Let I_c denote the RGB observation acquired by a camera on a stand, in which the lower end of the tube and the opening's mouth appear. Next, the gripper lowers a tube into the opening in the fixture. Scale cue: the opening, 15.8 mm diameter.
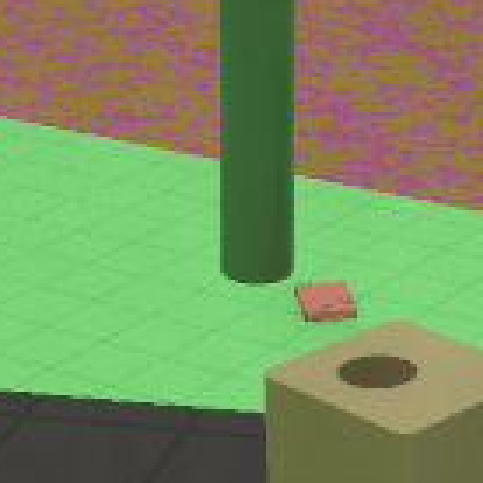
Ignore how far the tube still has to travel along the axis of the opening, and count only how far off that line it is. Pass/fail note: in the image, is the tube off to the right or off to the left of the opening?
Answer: Off to the left

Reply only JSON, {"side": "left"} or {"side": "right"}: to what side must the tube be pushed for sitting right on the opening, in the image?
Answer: {"side": "right"}

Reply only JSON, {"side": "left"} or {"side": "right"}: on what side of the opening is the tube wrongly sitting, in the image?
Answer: {"side": "left"}

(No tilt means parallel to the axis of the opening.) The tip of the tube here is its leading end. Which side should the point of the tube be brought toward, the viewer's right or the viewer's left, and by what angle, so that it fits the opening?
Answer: The viewer's right, 2°

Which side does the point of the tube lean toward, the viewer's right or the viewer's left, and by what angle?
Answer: The viewer's left, 2°

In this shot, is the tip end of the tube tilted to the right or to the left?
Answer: It's tilted to the left.

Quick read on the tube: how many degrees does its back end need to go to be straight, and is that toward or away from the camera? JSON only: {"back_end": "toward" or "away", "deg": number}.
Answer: {"back_end": "away", "deg": 5}

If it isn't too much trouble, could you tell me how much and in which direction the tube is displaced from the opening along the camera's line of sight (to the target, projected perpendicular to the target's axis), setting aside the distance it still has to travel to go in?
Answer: 36.9 mm away from the camera
